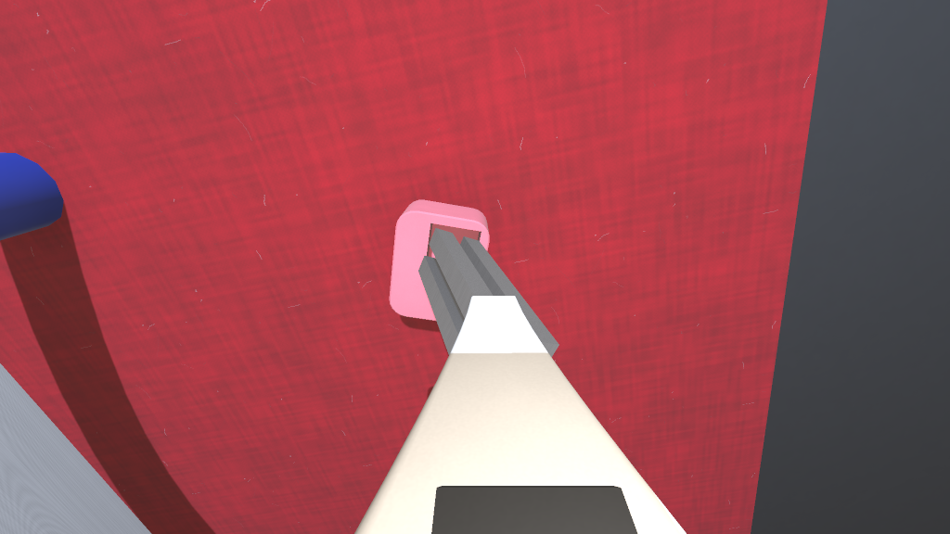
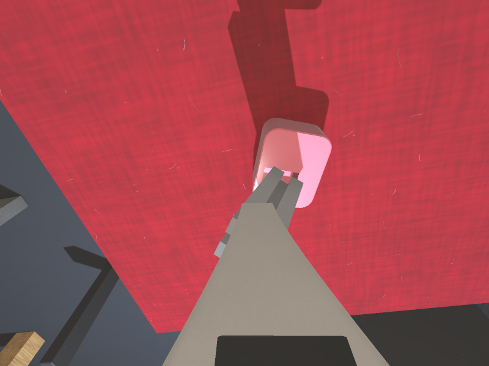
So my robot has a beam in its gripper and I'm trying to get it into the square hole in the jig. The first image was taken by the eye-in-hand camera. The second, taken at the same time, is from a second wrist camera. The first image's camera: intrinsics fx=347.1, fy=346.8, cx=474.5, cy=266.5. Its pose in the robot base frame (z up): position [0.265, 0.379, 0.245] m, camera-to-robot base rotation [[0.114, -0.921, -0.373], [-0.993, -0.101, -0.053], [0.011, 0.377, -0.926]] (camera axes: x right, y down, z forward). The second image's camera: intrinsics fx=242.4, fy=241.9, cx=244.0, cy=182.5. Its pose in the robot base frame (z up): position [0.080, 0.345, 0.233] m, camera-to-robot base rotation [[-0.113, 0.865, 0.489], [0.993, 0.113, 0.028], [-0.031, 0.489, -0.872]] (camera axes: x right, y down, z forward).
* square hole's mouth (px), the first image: [452, 251]
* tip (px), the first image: [448, 255]
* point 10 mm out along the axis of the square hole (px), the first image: [451, 256]
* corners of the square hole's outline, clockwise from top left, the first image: [430, 223], [481, 231], [472, 277], [424, 270]
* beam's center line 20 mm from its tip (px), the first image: [457, 271]
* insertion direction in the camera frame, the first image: [-0.01, -0.38, 0.93]
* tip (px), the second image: [280, 187]
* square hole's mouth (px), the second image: [277, 185]
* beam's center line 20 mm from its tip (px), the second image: [276, 196]
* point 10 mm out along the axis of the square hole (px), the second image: [278, 190]
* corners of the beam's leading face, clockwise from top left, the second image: [273, 166], [303, 182], [287, 208], [259, 192]
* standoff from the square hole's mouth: 6.0 mm
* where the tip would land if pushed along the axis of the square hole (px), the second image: [280, 184]
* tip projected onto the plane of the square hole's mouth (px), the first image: [449, 252]

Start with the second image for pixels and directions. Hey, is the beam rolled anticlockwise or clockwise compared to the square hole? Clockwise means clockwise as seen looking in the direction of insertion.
clockwise

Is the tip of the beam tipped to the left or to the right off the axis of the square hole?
right

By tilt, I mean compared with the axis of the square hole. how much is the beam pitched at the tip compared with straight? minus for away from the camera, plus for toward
-12°

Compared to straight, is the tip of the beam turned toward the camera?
No

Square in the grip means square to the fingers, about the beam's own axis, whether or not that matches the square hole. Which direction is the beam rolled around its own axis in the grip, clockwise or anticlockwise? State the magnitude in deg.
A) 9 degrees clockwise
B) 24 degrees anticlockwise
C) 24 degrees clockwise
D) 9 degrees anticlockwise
C
